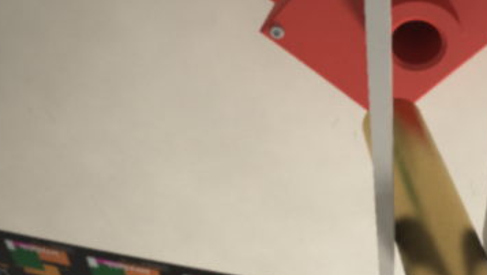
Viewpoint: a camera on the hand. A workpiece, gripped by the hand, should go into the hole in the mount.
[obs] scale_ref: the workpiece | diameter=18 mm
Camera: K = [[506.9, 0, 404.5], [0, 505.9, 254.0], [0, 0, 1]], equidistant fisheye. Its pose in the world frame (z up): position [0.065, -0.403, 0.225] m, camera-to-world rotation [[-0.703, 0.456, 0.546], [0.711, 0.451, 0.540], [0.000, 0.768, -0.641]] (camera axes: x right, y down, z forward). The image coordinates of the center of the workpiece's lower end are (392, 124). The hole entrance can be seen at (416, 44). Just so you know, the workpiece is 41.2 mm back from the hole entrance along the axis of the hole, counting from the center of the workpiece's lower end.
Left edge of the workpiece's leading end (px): (362, 128)
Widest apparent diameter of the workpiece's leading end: 61 px
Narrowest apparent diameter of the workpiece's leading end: 49 px
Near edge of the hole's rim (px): (416, 21)
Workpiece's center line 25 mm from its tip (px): (412, 177)
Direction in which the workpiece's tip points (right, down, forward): [-0.23, -0.73, 0.64]
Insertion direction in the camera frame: [0.00, -0.77, 0.64]
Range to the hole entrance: 18.2 cm
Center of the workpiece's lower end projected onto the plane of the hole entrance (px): (394, 58)
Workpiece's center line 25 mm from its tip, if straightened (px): (390, 180)
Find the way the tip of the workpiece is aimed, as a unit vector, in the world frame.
[0.17, -0.15, -0.97]
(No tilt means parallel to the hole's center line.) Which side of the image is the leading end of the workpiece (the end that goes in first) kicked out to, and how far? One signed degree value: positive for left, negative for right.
13°
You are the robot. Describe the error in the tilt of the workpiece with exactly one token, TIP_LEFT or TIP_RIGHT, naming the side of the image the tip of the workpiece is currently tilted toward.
TIP_LEFT
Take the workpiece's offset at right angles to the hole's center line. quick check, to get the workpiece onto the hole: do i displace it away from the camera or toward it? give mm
toward the camera, 5.6 mm
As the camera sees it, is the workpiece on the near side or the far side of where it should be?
the far side
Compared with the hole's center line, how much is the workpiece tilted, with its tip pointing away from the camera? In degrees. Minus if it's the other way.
1
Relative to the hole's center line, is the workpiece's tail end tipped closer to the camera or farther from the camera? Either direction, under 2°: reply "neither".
neither
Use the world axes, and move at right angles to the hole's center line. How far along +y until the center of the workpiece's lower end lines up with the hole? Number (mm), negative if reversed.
1.4
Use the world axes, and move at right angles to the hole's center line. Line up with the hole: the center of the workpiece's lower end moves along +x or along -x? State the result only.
-x
